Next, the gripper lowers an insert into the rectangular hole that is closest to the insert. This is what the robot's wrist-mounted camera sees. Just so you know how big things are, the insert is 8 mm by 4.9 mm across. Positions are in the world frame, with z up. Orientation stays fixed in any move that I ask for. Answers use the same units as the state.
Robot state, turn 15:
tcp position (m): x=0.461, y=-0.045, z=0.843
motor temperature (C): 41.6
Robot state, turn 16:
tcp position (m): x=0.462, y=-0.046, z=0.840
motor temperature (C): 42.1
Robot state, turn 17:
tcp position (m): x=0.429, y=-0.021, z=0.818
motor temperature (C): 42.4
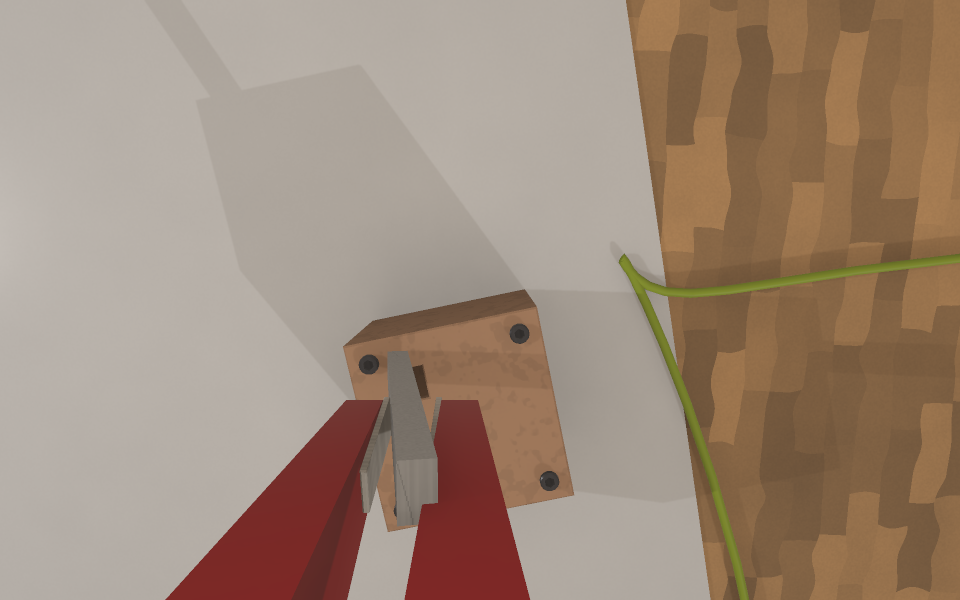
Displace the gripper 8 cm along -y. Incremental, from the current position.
x=0.000, y=-0.080, z=0.000
